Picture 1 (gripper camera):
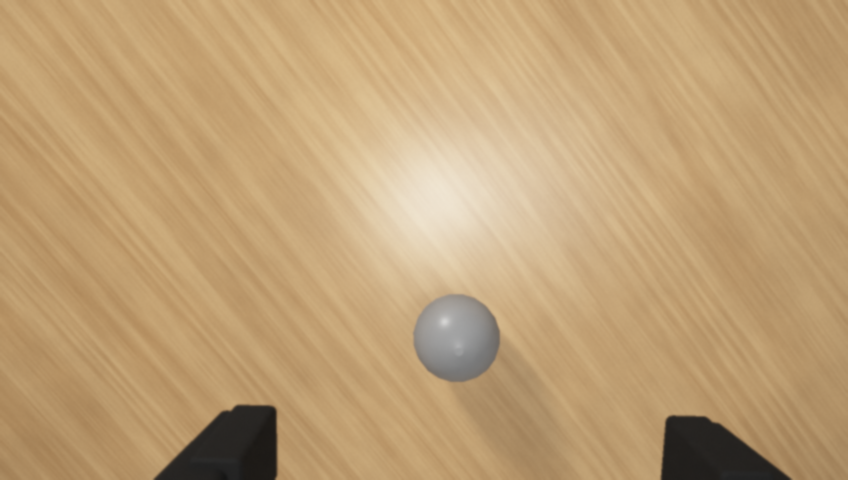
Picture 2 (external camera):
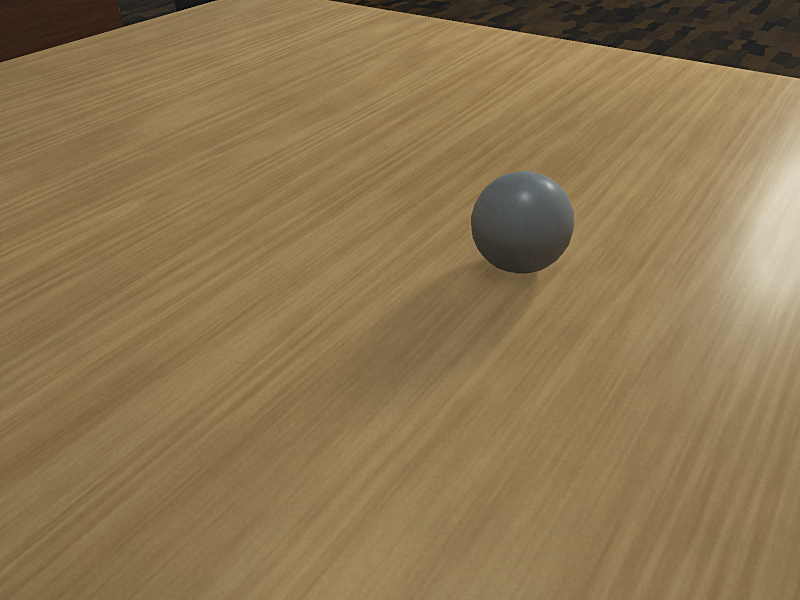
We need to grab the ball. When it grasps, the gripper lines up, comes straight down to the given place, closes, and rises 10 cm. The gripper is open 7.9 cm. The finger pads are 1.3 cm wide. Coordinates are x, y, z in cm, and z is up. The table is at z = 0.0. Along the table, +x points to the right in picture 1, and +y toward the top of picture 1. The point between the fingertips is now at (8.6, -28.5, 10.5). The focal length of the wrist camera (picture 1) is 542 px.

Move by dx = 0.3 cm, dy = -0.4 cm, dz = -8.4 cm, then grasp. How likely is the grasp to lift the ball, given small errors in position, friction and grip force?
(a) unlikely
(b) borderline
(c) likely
b
